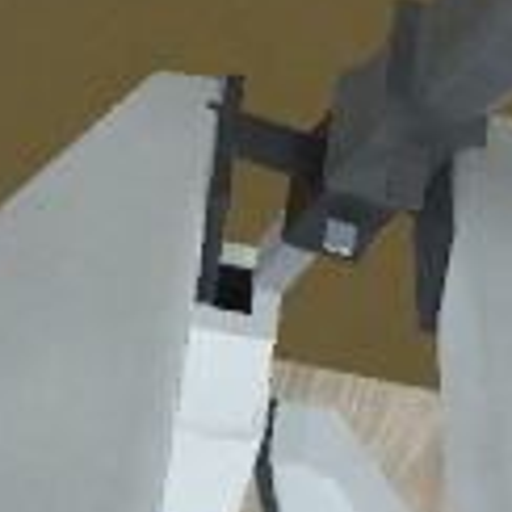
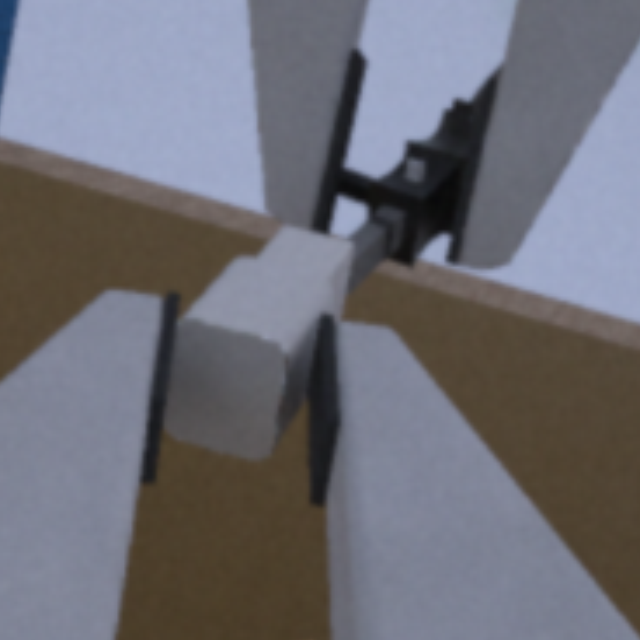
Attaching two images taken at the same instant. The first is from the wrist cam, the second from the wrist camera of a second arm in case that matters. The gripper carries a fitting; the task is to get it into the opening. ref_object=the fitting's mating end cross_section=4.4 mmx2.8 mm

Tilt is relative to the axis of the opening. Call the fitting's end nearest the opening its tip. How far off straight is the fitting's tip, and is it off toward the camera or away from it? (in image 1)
9°, away from the camera
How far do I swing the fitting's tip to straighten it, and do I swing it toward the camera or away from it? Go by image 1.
9°, toward the camera
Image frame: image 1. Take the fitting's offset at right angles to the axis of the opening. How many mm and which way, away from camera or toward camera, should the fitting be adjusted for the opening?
1 mm toward the camera.
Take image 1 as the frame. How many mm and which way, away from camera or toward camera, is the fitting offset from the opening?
1 mm away from the camera.
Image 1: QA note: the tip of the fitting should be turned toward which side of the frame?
Right
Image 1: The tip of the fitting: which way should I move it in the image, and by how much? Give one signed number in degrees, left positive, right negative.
-13°
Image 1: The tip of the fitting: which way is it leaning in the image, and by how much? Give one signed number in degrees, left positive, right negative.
13°
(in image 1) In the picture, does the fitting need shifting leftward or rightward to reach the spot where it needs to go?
It needs shifting leftward.
